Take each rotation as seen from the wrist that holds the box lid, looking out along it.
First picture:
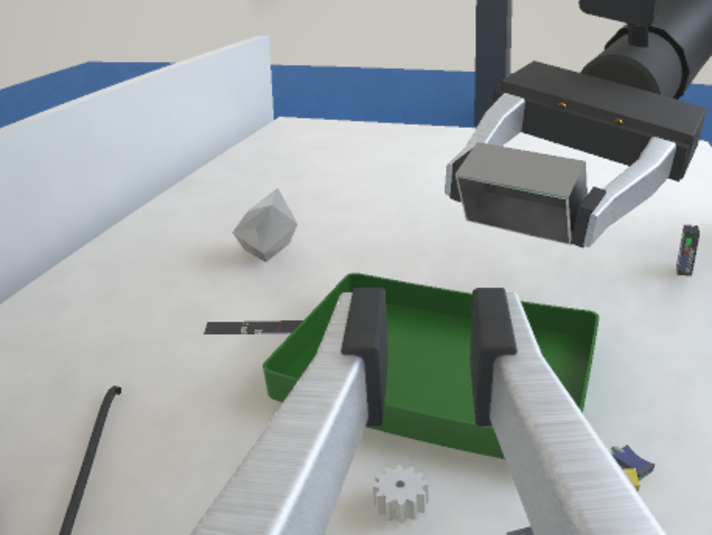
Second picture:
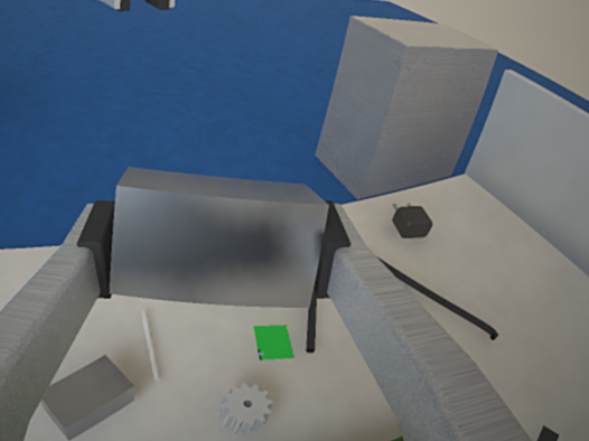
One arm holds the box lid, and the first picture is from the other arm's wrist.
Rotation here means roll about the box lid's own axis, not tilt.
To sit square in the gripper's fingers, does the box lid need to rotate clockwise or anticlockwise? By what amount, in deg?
anticlockwise, 6.7°
